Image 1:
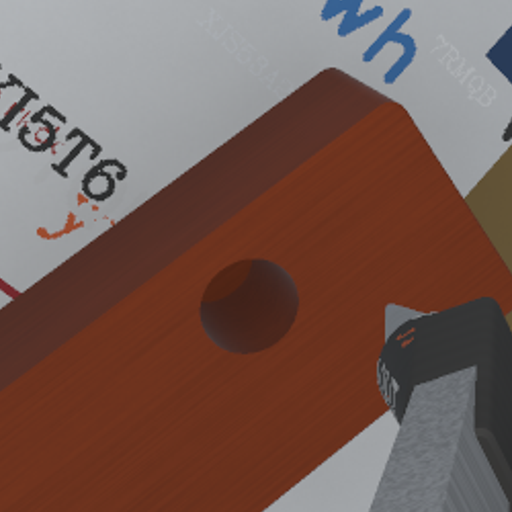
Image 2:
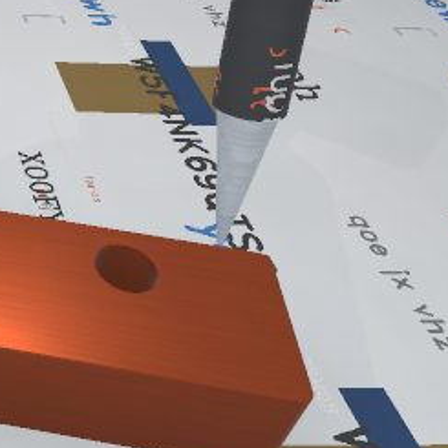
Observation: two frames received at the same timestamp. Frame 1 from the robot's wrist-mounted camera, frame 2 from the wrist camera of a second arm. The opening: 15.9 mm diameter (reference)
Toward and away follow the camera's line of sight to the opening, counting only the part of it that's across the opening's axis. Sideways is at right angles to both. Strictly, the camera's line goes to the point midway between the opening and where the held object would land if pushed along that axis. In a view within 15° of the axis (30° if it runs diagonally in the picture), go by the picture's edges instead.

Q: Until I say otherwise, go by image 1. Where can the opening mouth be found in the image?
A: x=250, y=306
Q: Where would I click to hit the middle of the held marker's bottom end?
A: x=390, y=308
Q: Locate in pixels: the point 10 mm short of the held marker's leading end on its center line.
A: x=401, y=324
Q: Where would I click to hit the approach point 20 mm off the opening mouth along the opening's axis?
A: x=289, y=351
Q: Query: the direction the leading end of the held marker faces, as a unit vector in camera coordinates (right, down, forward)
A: [-0.27, -0.21, 0.94]
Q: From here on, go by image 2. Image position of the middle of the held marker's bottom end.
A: x=219, y=243
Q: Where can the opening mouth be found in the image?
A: x=126, y=268
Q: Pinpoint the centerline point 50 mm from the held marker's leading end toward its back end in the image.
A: x=262, y=43
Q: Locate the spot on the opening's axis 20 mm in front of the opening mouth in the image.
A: x=149, y=211
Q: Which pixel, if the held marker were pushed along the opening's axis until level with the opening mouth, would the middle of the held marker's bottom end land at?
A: x=194, y=295
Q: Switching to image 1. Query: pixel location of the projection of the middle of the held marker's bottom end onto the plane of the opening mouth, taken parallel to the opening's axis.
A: x=347, y=270
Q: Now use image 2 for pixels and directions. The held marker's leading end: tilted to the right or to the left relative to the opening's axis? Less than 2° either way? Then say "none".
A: right
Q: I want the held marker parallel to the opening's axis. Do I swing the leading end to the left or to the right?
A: left
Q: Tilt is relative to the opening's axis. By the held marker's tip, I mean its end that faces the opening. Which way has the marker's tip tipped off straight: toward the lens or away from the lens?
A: Toward the lens, by 10°.
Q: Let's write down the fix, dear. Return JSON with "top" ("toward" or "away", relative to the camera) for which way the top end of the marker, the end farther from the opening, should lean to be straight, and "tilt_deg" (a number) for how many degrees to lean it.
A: {"top": "toward", "tilt_deg": 10}
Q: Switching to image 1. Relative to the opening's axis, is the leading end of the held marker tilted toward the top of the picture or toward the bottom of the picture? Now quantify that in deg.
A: down, 8°
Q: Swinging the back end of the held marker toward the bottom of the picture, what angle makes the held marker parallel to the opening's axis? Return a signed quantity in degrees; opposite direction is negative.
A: +8
